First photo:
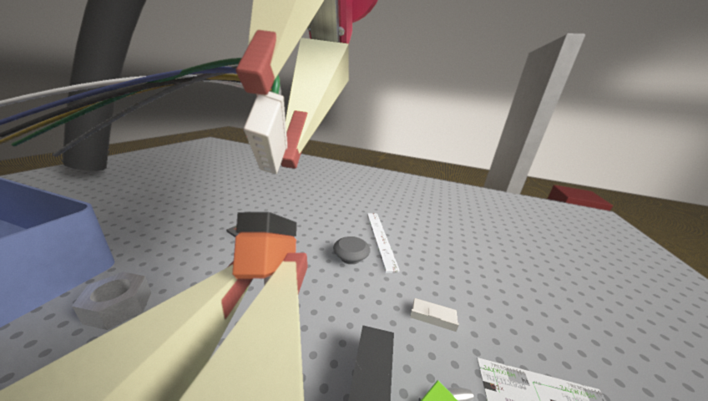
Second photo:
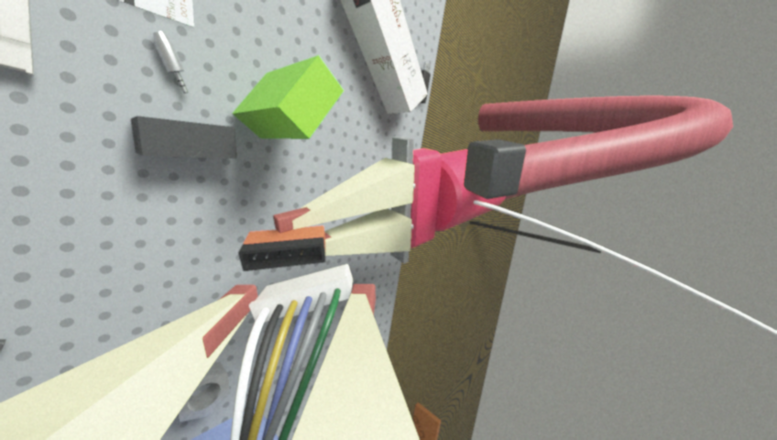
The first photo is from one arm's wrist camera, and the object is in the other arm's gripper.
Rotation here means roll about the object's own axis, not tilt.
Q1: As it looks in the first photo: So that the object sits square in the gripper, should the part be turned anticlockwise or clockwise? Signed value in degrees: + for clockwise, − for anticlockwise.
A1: -13.3
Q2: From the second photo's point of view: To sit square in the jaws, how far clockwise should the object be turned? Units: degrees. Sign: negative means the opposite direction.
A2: +13.3
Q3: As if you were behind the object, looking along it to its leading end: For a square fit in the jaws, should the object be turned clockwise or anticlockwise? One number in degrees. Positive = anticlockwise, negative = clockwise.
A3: -13.3
